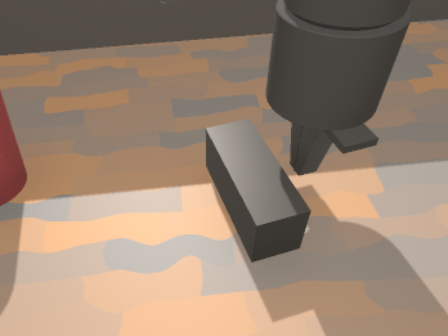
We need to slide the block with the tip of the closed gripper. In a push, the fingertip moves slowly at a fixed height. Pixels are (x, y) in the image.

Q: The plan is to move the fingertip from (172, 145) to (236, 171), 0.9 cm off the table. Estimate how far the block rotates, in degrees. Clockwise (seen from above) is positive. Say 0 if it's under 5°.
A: 27
